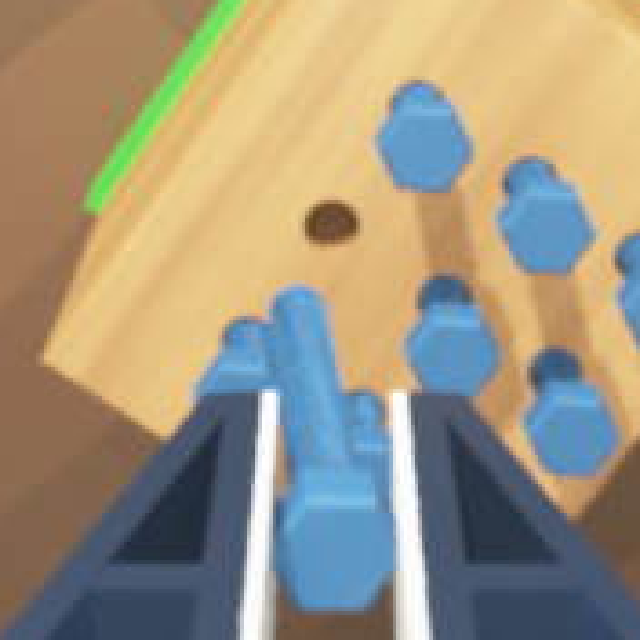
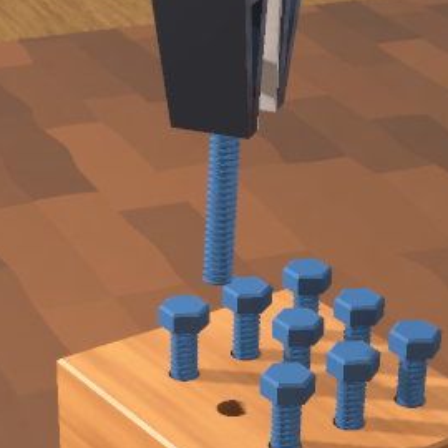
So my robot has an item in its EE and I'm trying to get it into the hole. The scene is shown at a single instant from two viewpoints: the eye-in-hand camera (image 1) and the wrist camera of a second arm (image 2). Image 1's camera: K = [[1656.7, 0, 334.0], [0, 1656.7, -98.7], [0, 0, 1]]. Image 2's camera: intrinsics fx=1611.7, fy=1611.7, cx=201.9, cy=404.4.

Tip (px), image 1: (297, 310)
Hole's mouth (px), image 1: (331, 226)
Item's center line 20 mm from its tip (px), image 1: (315, 426)
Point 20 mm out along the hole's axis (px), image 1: (331, 309)
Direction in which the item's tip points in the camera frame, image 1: [-0.09, -0.17, 0.98]
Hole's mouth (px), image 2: (232, 408)
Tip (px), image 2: (217, 280)
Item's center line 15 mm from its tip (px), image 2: (222, 191)
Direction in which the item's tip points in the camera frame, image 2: [-0.05, 0.90, 0.43]
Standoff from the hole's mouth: 25.1 mm
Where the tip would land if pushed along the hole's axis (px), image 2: (215, 413)
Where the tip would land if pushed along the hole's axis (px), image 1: (303, 206)
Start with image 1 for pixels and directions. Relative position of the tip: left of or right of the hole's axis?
Left
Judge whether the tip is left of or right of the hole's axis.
Left
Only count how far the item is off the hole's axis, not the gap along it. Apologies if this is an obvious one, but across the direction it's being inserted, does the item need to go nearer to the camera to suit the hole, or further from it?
further
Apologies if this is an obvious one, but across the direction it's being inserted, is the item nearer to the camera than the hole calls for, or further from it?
nearer
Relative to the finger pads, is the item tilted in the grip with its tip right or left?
Left
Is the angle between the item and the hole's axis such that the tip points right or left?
Left
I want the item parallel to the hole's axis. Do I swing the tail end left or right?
Left
